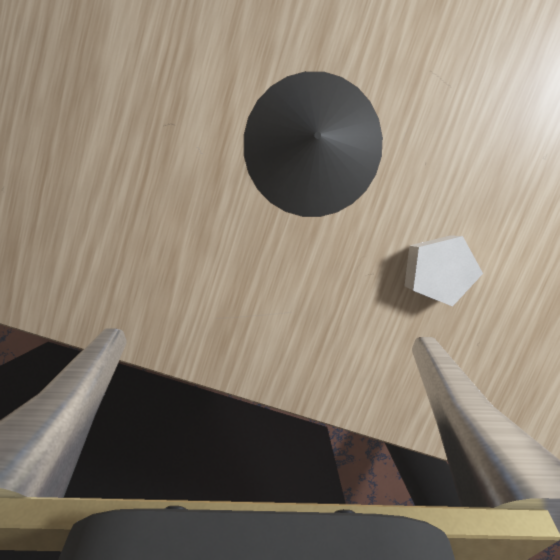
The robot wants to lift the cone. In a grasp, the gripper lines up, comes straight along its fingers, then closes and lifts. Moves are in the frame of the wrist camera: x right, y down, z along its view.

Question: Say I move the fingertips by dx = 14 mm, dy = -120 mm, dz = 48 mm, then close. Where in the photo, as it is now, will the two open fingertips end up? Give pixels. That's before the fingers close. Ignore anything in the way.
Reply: (195, 81) and (405, 87)

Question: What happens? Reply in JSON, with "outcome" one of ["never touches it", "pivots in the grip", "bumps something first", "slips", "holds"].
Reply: {"outcome": "never touches it"}

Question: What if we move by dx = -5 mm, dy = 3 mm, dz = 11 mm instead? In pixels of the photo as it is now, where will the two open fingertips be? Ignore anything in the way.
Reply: (124, 340) and (390, 347)

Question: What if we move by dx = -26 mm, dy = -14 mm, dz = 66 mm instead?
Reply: (129, 290) and (320, 296)
